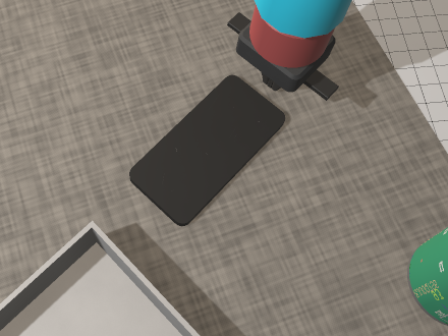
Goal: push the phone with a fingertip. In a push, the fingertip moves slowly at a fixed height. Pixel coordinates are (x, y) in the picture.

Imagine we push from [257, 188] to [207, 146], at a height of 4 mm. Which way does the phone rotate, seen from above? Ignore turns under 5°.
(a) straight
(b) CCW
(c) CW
a
